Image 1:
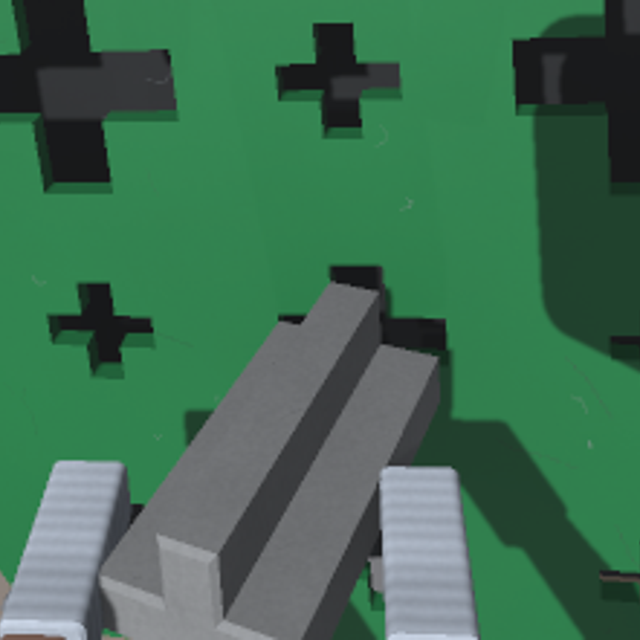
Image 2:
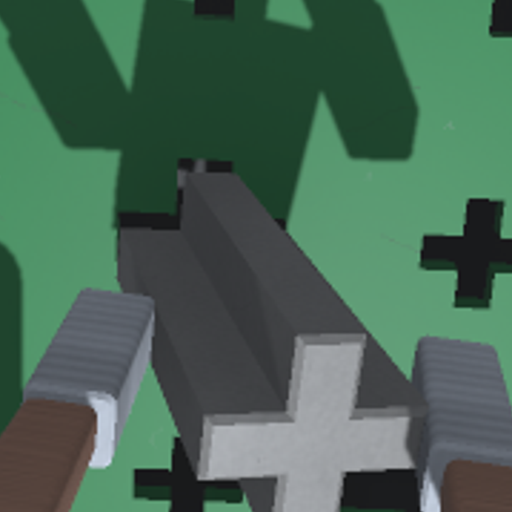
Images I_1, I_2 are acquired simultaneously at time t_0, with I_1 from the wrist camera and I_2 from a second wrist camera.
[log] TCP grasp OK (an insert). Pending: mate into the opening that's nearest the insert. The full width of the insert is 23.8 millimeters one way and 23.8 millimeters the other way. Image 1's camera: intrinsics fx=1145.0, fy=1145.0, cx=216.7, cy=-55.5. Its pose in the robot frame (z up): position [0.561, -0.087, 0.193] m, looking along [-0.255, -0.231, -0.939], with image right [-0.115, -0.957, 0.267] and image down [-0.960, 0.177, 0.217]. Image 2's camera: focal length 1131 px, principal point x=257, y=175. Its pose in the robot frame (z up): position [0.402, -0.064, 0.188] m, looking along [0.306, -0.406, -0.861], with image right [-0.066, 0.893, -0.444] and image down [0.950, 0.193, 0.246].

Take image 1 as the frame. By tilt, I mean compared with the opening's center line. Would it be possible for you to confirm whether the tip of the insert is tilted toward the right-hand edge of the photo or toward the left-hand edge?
It is tilted toward the right-hand edge.
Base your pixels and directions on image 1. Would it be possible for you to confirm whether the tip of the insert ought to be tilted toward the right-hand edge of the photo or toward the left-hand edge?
It ought to be tilted toward the left-hand edge.
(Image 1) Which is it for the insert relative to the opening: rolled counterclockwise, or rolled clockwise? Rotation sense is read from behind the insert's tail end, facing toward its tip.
clockwise
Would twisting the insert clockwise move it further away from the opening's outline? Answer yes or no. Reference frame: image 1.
Yes
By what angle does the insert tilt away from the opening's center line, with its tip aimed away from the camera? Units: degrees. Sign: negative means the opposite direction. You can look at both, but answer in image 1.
-3
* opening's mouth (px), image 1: x=362, y=339
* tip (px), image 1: x=359, y=357
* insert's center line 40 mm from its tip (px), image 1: x=238, y=563
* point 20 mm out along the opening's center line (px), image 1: x=346, y=431
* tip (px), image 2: x=201, y=251
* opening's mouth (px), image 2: x=201, y=241
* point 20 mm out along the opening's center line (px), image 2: x=199, y=298
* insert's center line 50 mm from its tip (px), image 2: x=315, y=440
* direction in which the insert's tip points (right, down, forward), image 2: [-0.27, -0.32, 0.91]
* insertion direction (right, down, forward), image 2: [-0.04, -0.31, 0.95]
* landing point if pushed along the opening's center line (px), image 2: x=201, y=241
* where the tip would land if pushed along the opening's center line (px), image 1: x=362, y=339
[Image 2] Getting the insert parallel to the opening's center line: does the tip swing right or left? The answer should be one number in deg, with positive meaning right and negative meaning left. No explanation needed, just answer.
14
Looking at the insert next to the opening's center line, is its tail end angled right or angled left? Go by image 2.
right
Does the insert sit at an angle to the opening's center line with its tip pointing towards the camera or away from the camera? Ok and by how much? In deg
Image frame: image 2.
towards, 1°
